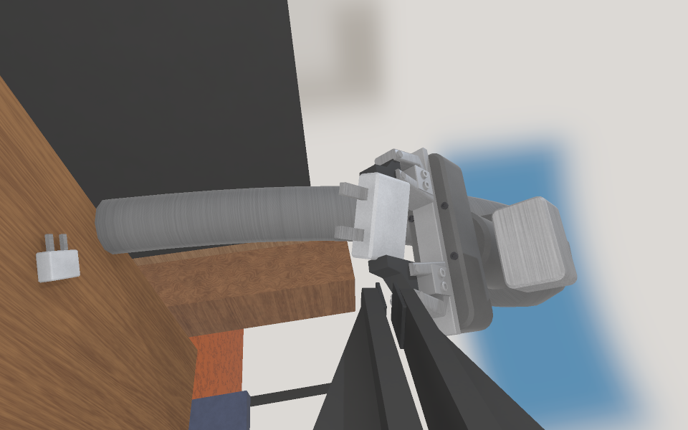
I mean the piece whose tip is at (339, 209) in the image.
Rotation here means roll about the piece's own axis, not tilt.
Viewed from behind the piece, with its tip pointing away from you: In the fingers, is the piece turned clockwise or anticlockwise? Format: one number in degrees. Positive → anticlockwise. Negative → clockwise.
20
